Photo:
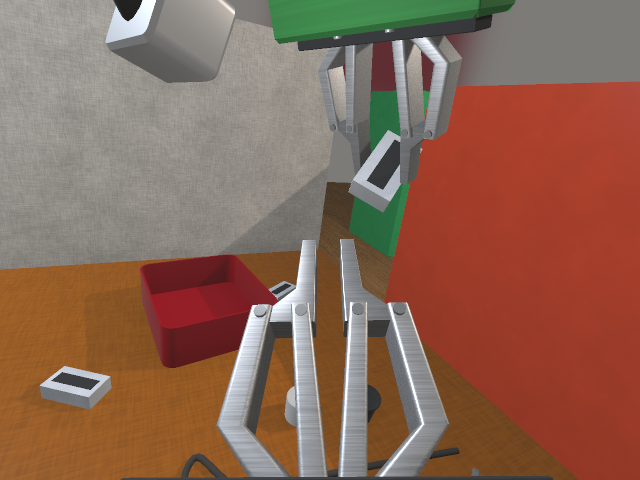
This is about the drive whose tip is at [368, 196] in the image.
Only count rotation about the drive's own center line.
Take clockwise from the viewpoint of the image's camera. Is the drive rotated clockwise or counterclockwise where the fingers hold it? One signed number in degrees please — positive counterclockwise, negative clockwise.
-32

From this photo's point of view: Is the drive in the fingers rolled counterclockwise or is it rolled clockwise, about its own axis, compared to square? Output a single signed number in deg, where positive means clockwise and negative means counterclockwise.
+32
